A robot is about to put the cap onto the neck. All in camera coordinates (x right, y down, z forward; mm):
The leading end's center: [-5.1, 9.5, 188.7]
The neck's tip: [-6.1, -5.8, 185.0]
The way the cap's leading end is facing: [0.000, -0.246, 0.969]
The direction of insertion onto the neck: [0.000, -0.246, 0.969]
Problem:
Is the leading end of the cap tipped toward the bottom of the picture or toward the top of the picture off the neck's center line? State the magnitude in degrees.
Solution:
0 degrees

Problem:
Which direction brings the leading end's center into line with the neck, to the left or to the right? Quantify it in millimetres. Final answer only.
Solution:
Left, 1.0 mm

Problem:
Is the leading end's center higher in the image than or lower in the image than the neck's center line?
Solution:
Lower

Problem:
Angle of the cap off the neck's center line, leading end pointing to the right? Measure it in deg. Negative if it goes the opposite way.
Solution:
0
